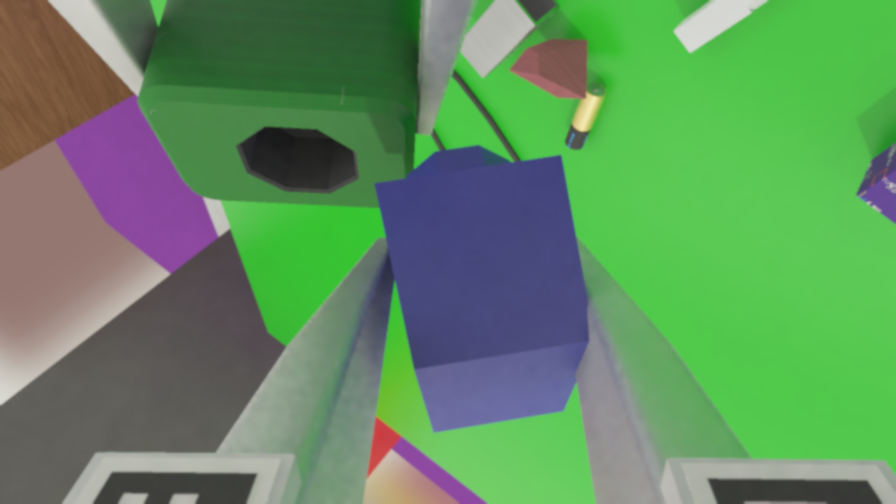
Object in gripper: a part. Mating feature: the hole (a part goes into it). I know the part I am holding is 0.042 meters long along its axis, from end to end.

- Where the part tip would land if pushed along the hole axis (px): (458, 162)
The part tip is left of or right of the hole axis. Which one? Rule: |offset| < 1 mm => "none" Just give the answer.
Right
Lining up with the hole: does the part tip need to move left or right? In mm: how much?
Left, 30.5 mm
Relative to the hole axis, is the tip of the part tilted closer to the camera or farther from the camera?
Farther
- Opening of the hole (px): (299, 162)
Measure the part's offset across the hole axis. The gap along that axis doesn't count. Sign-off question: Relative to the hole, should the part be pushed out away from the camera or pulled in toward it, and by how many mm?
Out away from the camera, 5.0 mm
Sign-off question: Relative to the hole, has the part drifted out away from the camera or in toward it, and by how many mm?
In toward the camera, 5.0 mm
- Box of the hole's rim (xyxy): [241, 128, 355, 191]
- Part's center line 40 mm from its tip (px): (498, 381)
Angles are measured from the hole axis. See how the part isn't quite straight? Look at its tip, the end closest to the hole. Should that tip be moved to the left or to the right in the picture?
Right
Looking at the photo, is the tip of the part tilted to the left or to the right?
To the left.
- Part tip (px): (458, 179)
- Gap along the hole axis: 3.8 mm
